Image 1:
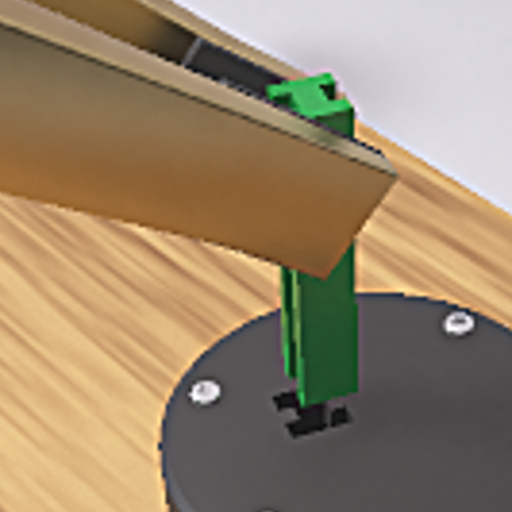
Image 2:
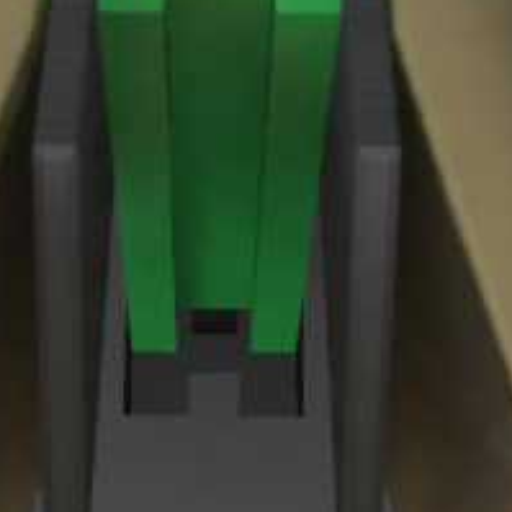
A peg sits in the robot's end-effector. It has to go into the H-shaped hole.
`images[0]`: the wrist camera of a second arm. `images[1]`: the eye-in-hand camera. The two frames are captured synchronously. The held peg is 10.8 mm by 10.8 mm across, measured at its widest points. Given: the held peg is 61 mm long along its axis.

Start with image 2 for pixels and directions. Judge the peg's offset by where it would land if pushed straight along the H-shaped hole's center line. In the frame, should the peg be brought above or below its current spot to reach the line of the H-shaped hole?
Below
